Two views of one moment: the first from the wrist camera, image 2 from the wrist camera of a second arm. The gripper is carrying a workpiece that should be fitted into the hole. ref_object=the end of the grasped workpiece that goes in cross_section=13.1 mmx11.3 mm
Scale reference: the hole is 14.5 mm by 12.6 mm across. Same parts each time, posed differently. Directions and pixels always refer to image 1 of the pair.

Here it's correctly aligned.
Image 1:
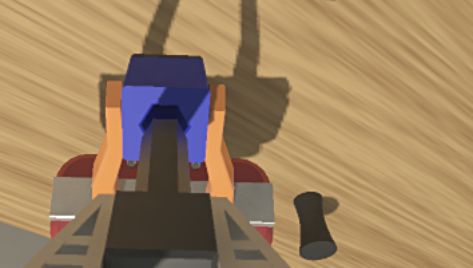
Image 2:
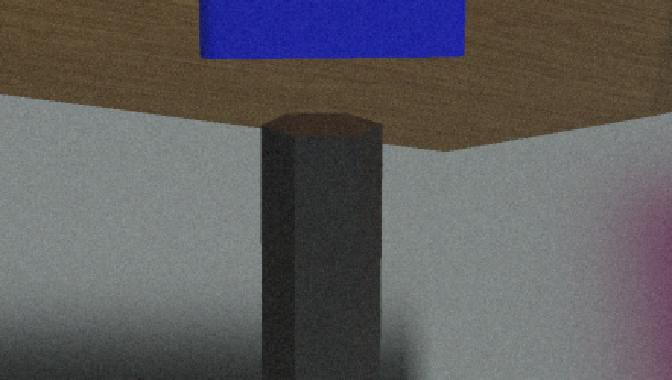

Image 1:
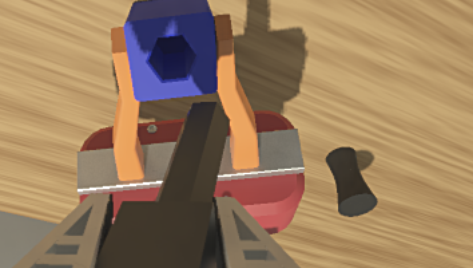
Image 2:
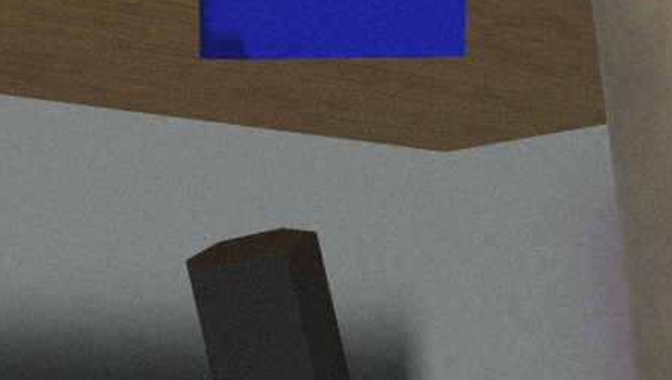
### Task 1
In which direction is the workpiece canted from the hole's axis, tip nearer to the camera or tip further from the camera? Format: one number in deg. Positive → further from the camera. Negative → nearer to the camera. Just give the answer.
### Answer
-7
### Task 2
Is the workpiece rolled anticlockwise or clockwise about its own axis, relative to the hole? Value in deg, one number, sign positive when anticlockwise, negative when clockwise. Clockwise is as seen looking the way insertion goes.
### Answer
1
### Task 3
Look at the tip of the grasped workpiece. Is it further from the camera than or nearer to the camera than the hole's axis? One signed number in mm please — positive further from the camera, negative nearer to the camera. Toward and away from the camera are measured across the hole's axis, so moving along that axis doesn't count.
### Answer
13
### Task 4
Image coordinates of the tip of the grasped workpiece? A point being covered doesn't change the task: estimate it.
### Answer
(206, 120)
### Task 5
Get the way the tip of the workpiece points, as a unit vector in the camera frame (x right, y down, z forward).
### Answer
[0.21, -0.63, 0.75]

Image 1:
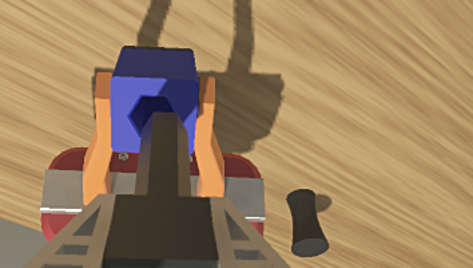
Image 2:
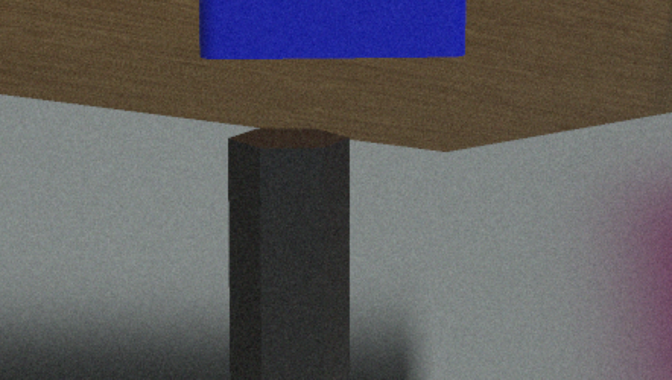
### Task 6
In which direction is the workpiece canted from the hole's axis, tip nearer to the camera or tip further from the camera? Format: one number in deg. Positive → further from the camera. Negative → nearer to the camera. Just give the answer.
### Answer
-3
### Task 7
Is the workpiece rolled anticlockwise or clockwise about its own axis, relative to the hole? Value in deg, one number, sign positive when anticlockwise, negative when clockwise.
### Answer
1
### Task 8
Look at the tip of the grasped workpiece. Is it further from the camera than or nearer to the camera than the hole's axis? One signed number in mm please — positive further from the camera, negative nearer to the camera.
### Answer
0
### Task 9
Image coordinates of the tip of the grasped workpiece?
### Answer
(164, 131)
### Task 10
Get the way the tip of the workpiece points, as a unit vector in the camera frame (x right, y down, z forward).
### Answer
[0.01, -0.56, 0.83]

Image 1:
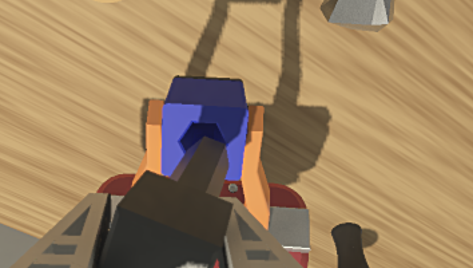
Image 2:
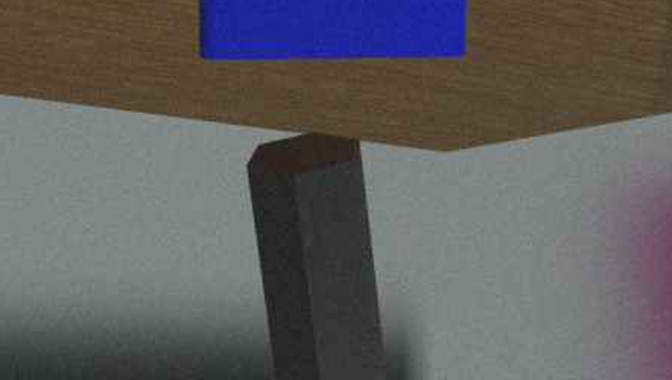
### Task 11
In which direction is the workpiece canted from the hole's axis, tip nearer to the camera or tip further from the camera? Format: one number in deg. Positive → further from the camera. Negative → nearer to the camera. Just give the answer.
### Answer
5
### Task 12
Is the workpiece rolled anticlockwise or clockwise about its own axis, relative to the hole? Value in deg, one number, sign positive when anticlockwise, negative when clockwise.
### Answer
-16
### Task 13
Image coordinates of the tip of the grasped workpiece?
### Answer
(208, 158)
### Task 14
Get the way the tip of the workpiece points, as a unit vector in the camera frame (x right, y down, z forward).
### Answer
[0.22, -0.38, 0.90]

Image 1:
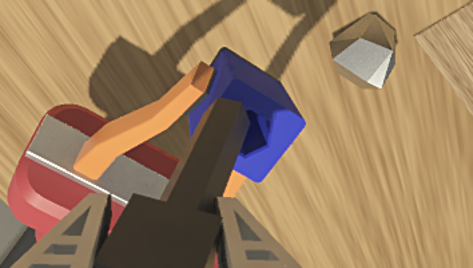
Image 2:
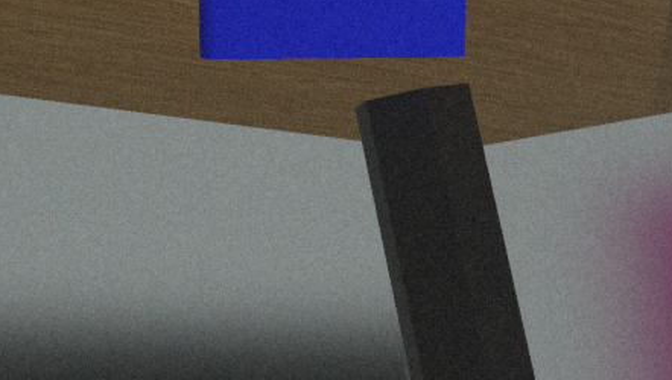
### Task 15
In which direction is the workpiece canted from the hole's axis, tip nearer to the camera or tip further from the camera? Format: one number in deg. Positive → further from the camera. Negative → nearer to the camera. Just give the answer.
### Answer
-4
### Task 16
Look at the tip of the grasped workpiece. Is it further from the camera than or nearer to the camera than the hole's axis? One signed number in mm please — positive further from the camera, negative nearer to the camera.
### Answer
-9
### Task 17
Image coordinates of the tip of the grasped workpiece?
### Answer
(227, 117)
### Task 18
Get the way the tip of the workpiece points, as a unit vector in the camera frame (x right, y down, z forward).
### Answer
[0.32, -0.64, 0.70]
